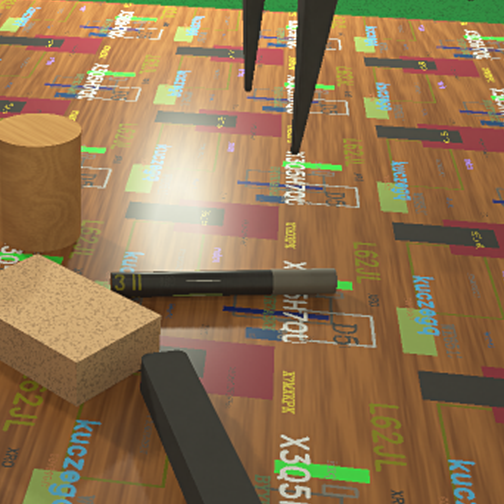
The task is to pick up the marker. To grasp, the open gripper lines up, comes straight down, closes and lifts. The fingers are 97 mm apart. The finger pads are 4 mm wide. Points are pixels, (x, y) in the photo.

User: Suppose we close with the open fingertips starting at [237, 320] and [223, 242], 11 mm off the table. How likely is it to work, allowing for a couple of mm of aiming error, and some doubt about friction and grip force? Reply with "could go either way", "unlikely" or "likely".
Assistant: could go either way
